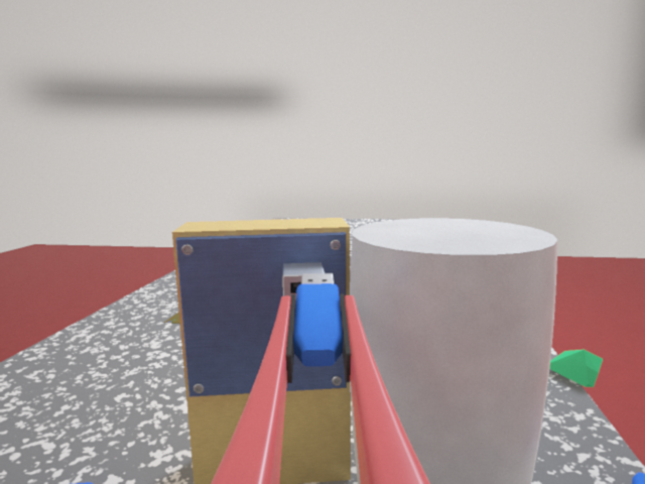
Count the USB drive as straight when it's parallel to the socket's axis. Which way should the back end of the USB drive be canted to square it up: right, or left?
It should be canted right.
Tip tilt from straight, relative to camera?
12° toward the camera.
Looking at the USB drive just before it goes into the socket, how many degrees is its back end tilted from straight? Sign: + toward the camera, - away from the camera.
-12°
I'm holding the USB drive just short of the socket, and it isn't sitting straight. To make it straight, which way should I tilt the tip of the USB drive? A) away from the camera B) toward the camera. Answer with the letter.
A
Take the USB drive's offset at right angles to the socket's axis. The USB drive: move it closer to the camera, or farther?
Farther
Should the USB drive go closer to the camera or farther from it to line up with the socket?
Farther
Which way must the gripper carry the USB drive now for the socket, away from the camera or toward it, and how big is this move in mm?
Away from the camera, 9.7 mm.
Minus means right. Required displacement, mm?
6.1 mm
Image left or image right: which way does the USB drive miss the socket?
Image right
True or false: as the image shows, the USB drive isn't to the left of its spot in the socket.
True
